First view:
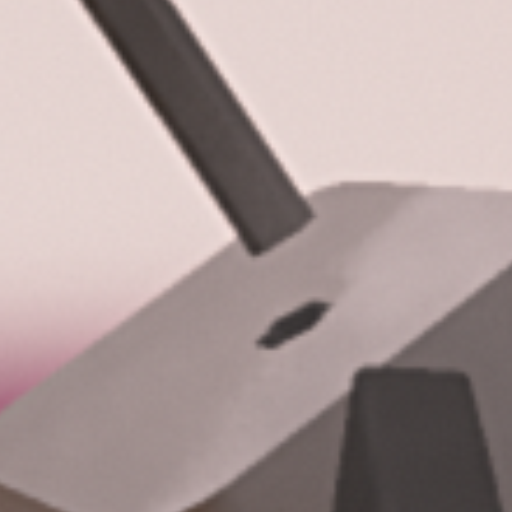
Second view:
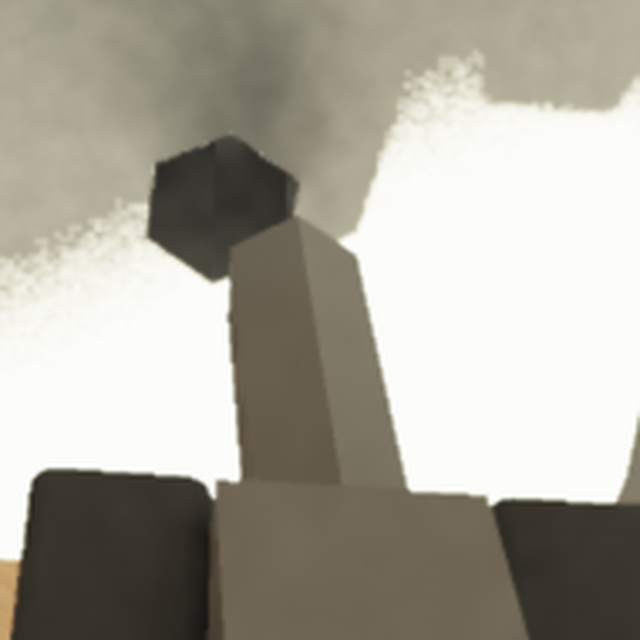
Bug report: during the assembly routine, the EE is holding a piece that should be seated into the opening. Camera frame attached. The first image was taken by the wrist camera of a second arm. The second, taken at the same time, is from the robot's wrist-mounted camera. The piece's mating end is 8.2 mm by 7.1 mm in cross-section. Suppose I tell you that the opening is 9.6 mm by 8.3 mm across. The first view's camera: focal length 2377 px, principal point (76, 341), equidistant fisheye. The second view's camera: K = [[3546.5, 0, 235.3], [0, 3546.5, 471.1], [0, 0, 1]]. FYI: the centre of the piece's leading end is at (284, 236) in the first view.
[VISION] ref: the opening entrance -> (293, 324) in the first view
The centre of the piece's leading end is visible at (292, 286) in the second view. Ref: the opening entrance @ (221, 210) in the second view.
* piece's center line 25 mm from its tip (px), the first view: (152, 41)
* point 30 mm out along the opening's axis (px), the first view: (151, 87)
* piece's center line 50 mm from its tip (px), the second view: (340, 609)
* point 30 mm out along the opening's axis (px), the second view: (214, 463)
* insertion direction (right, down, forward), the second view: [0.01, -0.49, 0.87]
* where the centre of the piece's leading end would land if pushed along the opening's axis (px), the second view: (291, 220)
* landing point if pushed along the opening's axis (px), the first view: (322, 302)

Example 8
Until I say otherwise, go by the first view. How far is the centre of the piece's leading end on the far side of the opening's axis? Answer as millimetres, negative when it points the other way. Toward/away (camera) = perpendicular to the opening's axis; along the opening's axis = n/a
1.3

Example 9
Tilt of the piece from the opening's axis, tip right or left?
right

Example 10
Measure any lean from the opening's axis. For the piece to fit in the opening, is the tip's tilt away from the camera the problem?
No

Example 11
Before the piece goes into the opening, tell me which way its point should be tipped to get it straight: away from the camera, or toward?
Away

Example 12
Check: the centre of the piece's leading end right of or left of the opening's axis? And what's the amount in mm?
right, 3.9 mm

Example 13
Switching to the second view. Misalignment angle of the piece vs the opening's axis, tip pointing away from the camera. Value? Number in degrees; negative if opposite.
10

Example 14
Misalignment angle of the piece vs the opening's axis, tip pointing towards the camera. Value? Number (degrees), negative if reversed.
-10
